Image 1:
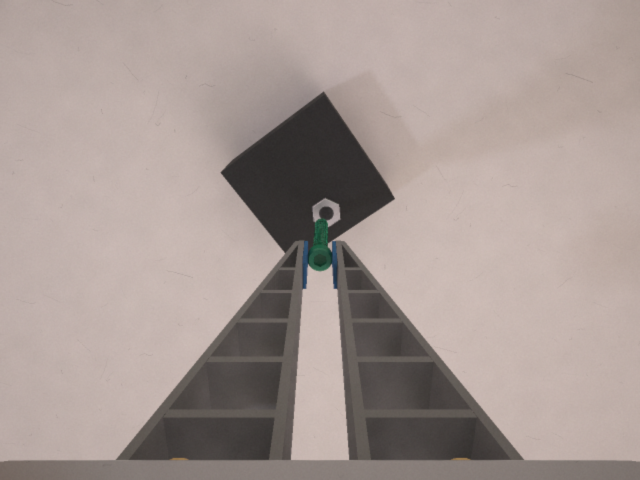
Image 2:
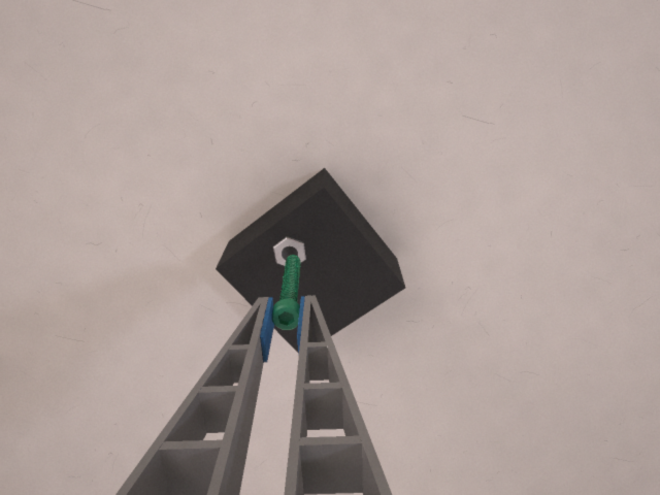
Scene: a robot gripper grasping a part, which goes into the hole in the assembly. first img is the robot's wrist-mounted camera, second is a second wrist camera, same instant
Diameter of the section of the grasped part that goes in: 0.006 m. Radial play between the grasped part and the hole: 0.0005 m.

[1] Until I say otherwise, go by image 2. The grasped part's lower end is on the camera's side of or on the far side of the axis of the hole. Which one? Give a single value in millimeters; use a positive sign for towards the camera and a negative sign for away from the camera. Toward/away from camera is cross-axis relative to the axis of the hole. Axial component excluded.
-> +2

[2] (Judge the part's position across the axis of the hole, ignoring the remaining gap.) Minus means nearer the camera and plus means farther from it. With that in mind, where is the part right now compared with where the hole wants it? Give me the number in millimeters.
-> -2 mm

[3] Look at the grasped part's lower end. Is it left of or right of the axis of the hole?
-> Right

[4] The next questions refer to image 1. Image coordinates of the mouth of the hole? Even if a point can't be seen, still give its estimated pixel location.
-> (326, 213)

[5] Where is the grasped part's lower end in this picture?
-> (321, 224)

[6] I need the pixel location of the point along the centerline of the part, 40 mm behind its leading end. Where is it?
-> (319, 259)

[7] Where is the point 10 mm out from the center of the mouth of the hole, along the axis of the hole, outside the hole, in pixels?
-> (326, 220)

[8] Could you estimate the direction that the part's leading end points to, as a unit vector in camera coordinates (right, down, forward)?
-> [0.02, -0.35, 0.94]

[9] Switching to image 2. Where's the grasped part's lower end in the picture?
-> (293, 261)

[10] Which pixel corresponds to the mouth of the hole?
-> (289, 253)

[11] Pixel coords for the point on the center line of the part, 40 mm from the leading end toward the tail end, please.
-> (286, 317)

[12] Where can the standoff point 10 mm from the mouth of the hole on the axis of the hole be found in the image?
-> (287, 264)

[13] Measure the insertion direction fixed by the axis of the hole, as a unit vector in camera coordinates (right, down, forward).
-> [0.00, -0.41, 0.91]

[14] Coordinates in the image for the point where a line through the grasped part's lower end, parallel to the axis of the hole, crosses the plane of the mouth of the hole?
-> (295, 249)

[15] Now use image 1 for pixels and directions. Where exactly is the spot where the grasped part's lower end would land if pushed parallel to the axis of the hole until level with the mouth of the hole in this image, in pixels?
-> (321, 217)

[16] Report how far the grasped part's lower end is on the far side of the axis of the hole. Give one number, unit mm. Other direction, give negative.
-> +2

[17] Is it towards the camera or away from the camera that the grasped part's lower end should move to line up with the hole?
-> Towards
